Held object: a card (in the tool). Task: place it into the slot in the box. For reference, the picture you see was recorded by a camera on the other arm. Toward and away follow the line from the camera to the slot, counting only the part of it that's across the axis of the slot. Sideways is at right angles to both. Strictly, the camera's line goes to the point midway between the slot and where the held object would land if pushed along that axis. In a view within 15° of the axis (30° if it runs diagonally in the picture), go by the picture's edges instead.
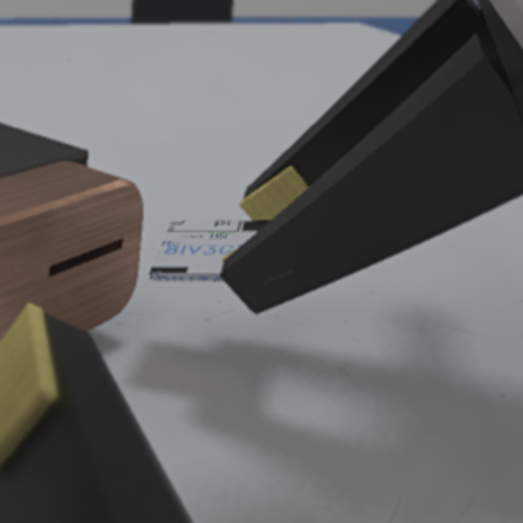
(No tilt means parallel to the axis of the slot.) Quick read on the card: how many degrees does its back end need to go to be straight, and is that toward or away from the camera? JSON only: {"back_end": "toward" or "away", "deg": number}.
{"back_end": "toward", "deg": 17}

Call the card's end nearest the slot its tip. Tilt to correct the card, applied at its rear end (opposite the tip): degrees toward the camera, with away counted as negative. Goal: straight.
17°

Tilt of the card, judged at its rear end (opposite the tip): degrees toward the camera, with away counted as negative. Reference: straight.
-17°

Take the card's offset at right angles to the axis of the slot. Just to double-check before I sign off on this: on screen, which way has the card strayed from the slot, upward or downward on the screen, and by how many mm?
Upward, 7.6 mm

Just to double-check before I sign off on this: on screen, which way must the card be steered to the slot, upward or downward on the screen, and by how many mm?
Downward, 7.6 mm

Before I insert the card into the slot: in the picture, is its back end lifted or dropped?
Lifted

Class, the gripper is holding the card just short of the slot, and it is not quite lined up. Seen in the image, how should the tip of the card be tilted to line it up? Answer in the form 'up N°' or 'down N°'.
up 19°

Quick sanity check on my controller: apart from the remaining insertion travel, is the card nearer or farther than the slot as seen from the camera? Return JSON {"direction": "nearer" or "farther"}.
{"direction": "farther"}
